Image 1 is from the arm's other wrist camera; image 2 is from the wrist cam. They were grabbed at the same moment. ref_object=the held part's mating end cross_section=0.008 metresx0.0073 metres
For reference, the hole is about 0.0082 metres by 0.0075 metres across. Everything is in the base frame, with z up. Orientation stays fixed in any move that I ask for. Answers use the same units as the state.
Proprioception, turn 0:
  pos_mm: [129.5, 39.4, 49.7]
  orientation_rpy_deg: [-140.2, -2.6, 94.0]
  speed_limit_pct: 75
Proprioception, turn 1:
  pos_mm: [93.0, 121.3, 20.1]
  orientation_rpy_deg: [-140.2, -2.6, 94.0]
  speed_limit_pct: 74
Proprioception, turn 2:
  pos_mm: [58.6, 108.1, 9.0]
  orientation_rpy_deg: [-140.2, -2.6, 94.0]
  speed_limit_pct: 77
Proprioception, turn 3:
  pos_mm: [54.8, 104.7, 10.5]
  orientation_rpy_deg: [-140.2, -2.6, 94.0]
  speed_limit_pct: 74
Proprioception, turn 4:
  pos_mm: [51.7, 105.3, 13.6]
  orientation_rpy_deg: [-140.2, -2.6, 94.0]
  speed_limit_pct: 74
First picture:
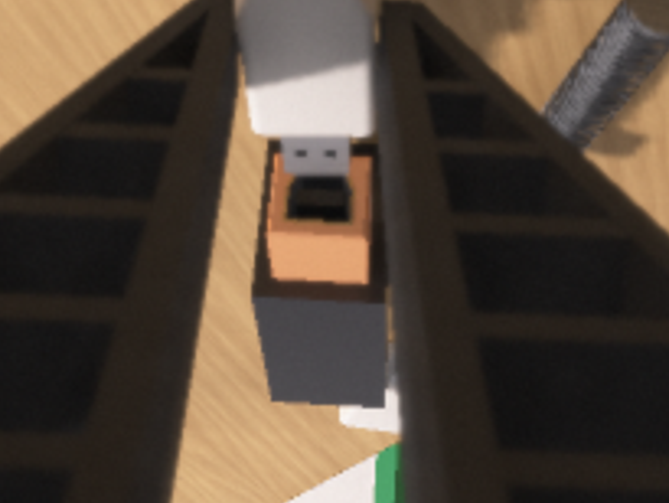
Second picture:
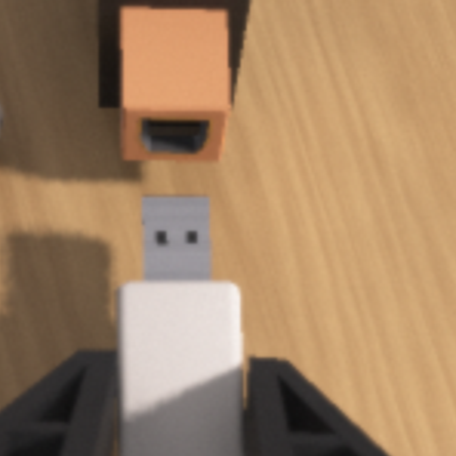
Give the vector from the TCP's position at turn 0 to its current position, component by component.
[-77.8, 65.9, -36.1]

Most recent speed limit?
74%

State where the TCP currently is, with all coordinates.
[51.7, 105.3, 13.6]
